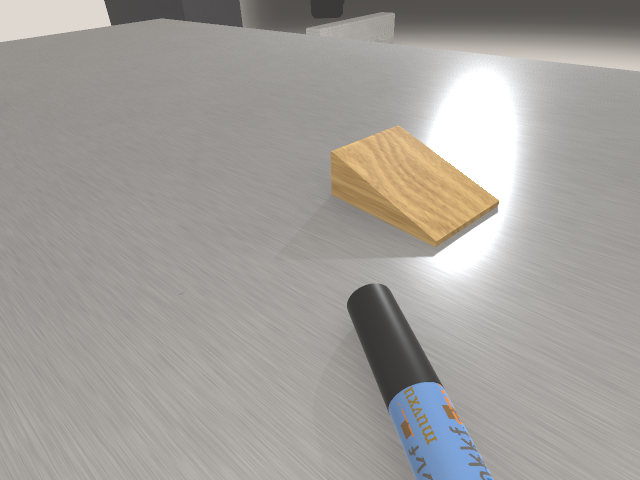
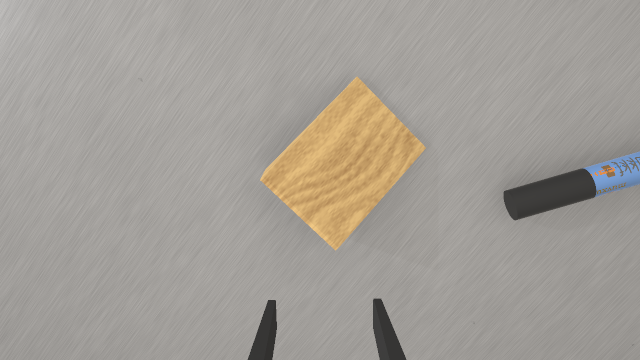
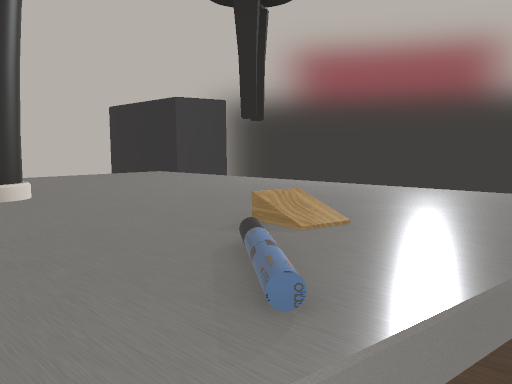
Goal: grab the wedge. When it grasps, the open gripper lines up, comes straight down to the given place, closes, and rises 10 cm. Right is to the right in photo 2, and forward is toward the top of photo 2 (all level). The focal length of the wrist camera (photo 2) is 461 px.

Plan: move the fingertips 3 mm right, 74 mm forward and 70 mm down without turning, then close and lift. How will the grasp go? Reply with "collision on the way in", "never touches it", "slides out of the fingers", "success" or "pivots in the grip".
never touches it

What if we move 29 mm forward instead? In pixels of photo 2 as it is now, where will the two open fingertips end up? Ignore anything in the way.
[274, 239] and [375, 237]

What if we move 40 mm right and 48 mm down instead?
[371, 260] and [446, 259]

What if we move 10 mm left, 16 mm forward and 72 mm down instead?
[268, 211] and [338, 210]

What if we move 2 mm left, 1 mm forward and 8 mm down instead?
[272, 300] and [365, 299]

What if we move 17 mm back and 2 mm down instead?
[277, 351] and [371, 350]

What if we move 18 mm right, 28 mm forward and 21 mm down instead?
[324, 220] and [412, 219]
